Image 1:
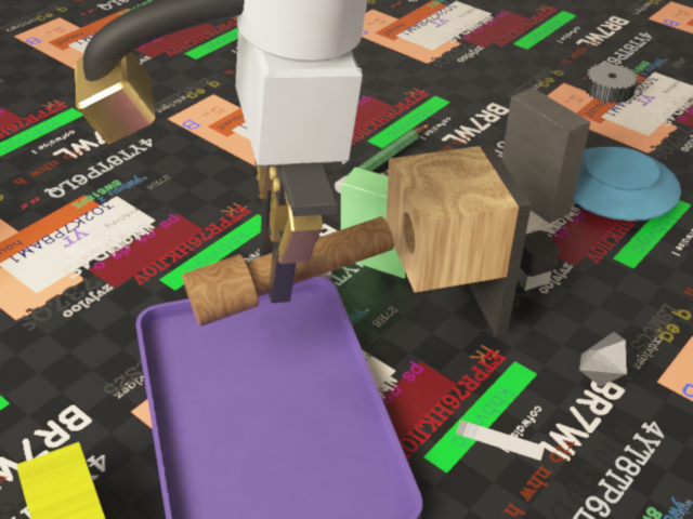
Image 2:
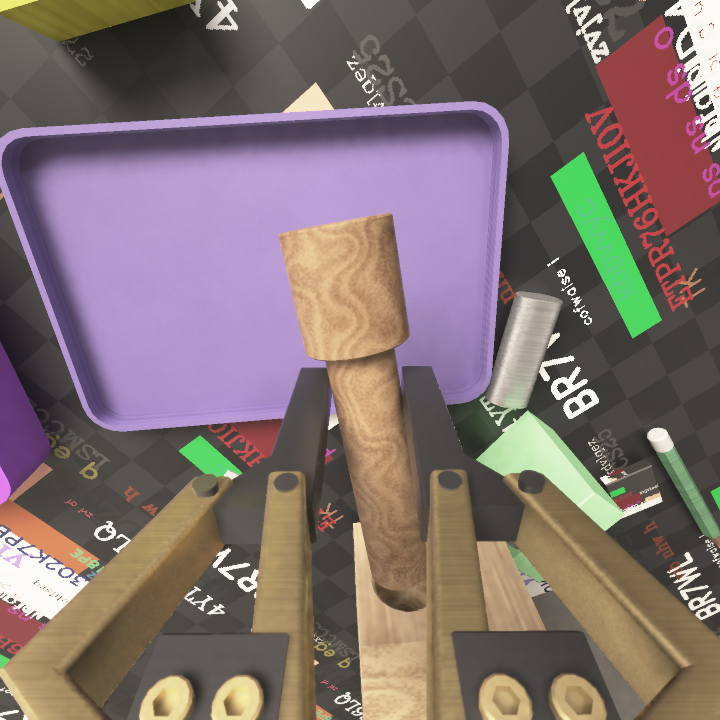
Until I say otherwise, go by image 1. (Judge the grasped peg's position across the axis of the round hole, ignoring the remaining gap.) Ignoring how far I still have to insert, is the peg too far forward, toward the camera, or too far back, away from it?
It's too far forward.
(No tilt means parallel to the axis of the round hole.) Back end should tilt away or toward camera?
away
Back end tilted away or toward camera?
toward
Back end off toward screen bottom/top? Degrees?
Toward screen bottom, 10°
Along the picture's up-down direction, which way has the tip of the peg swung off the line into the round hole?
Upward
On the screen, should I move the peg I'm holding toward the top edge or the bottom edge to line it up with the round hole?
bottom
